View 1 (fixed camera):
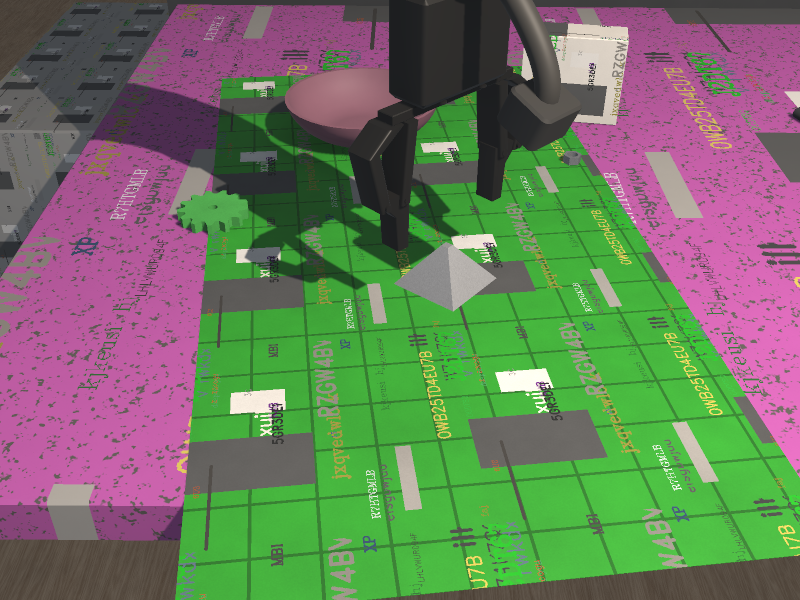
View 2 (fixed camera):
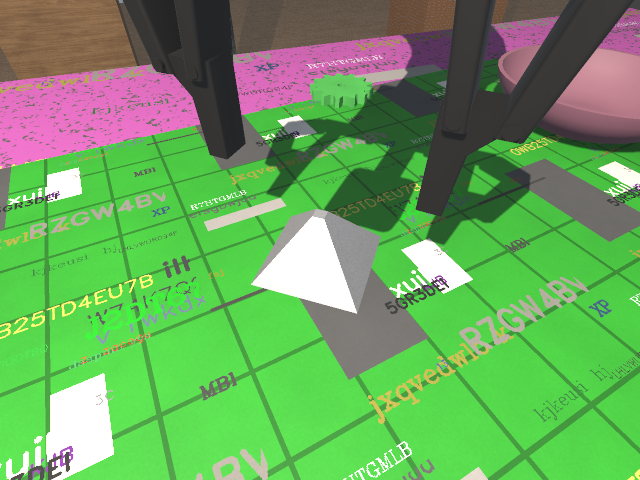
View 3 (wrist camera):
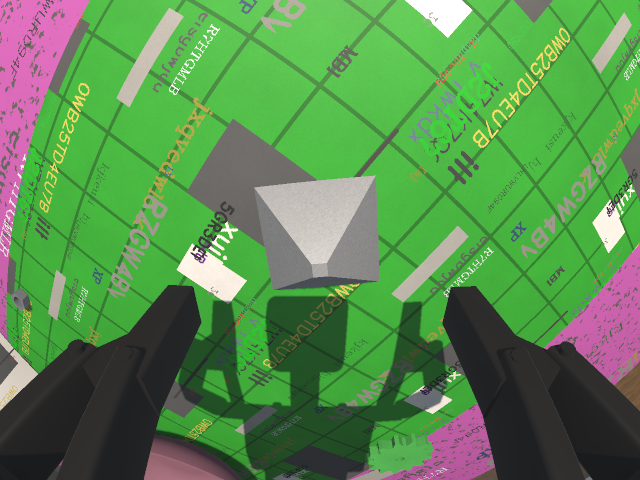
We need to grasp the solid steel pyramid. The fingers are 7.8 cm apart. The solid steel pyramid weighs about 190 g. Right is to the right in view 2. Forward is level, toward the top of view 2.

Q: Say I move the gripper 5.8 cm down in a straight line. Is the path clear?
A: No
